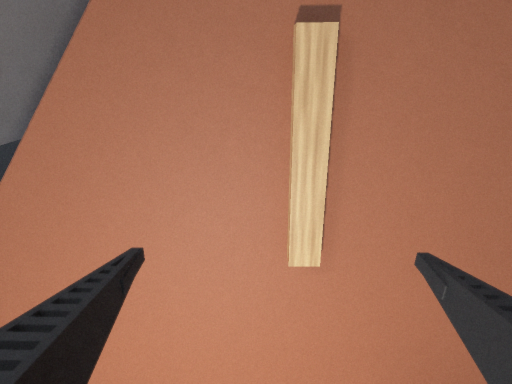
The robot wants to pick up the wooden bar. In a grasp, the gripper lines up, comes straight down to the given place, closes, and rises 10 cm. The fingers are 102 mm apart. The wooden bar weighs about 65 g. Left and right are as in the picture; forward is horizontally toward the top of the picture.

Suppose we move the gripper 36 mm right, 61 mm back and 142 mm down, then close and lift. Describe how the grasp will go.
The fingers miss it, and close on air.

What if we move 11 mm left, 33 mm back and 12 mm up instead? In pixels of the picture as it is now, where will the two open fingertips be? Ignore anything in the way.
(116, 345) and (383, 350)

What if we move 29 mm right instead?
(222, 253) and (493, 258)
